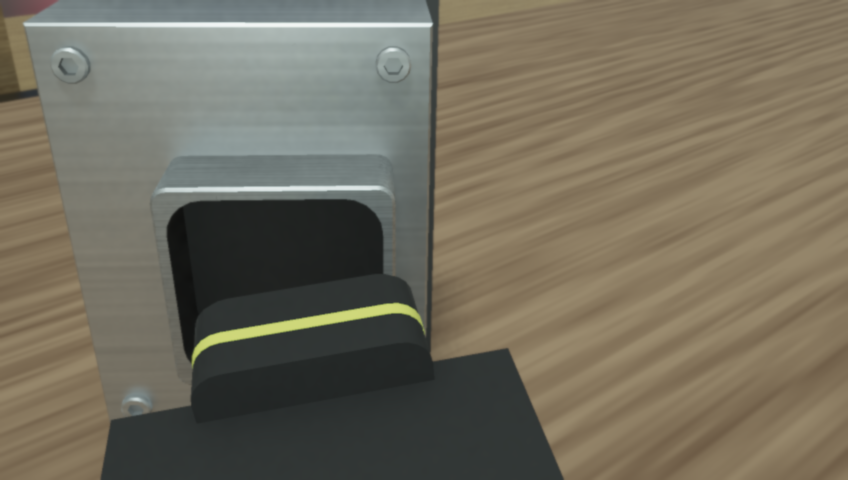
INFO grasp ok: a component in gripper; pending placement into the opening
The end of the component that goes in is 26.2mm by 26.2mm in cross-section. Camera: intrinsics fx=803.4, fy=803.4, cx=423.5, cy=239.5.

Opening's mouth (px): [280, 293]
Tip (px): [316, 363]
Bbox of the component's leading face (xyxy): [196, 269, 417, 447]
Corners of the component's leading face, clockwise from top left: [196, 303], [403, 269], [417, 413], [237, 447]
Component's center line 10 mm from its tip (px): [322, 419]
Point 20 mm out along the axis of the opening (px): [264, 379]
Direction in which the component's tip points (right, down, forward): [-0.19, -0.54, 0.82]
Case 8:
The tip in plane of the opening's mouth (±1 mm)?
No
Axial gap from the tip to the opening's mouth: 16 mm
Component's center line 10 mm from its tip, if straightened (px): [311, 414]
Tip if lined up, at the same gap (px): [268, 358]
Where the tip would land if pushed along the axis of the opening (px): [322, 298]
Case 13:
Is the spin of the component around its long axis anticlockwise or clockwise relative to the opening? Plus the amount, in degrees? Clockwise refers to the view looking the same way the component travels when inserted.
5.3° anticlockwise
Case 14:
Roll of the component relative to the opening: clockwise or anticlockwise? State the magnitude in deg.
5.3° anticlockwise
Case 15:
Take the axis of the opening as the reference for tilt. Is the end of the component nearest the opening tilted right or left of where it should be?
left
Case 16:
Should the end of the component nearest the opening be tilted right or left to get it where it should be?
right
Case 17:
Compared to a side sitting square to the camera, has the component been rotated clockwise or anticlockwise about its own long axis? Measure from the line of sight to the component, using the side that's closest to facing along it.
Anticlockwise
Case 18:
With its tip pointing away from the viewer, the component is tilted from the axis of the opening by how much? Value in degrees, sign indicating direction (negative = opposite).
-3.7
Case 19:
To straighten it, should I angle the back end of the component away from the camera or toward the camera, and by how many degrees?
Toward the camera, 3.7 degrees
